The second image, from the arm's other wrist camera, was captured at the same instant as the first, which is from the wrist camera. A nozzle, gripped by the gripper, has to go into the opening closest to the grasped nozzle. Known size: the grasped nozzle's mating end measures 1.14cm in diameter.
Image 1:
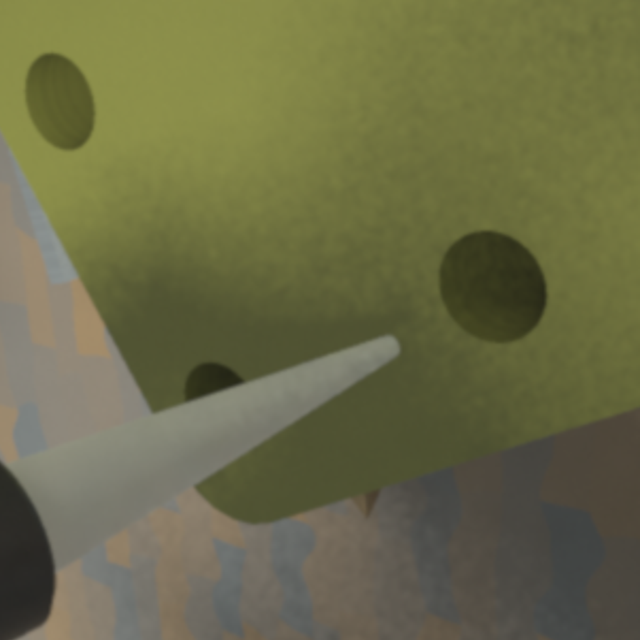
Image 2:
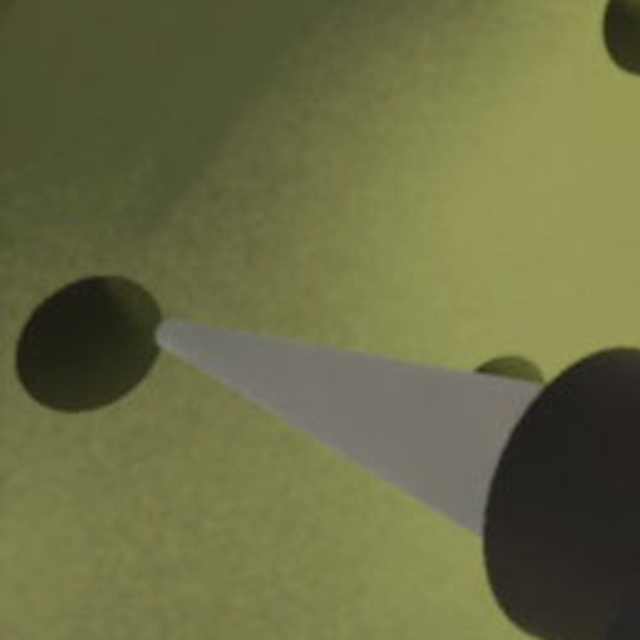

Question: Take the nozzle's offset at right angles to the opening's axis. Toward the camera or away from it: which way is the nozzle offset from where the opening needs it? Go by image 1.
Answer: Away

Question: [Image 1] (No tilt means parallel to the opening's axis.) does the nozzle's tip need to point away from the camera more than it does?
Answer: yes

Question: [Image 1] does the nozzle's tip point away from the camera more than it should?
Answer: no

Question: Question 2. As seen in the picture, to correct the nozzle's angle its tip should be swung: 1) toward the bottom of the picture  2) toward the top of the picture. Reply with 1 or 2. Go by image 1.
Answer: 2

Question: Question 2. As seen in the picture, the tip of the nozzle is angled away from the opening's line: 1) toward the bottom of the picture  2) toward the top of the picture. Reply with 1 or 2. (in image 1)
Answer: 1
